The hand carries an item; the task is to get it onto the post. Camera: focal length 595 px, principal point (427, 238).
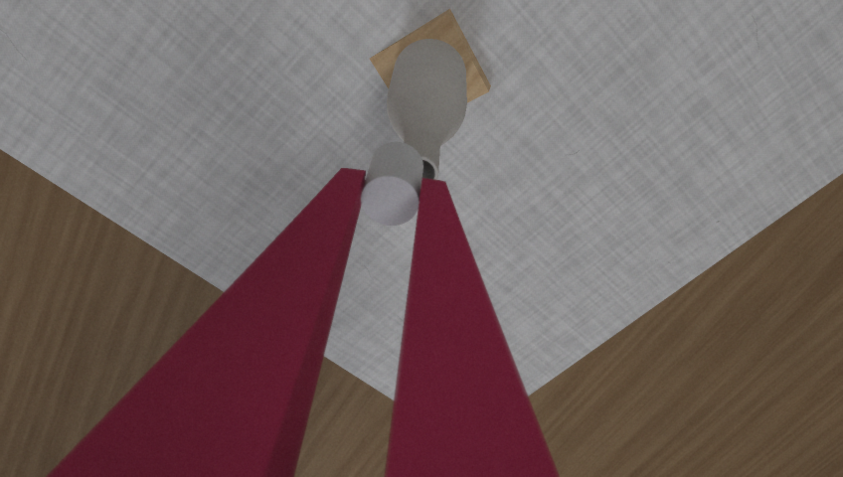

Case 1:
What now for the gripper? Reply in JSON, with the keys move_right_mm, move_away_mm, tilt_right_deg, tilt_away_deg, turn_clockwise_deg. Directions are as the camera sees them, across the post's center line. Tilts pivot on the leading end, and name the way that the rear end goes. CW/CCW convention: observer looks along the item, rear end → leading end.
{"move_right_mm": 6.0, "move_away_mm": 3.9, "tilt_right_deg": 1, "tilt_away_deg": 0, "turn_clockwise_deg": 0}

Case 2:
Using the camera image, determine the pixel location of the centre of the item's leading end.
(397, 165)

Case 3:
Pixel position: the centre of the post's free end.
(419, 173)

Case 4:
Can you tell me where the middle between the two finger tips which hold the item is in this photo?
(393, 184)

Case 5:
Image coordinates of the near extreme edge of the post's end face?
(421, 156)

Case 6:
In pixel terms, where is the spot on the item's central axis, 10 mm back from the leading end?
(393, 184)

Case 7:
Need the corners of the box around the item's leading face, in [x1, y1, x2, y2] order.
[371, 141, 423, 187]

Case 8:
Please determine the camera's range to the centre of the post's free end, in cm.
16.0 cm

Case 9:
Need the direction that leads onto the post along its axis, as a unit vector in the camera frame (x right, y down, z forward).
[0.04, -0.58, 0.81]

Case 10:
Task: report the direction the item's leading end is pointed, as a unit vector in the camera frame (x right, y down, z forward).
[0.05, -0.58, 0.81]

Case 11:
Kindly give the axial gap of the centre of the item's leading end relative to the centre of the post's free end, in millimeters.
4.3

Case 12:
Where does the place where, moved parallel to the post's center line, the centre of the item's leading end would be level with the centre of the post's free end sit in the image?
(398, 157)

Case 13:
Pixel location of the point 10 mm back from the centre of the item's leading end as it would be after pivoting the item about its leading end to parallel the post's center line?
(393, 184)
